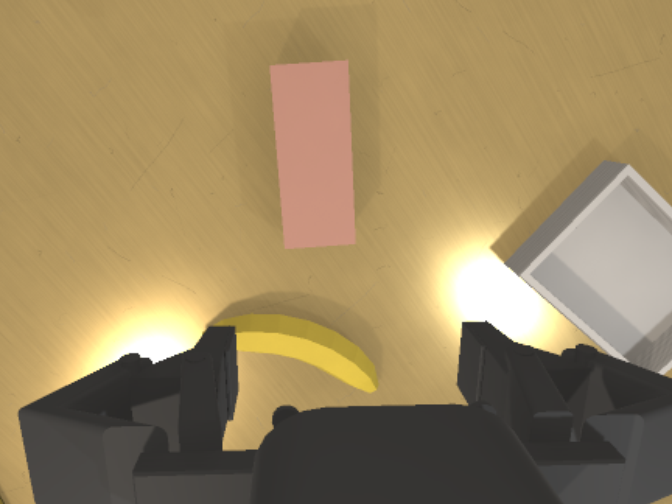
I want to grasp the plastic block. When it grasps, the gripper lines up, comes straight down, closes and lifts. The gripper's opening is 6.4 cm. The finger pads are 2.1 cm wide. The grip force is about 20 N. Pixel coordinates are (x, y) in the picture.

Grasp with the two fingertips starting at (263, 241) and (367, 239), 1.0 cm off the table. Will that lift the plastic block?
Yes
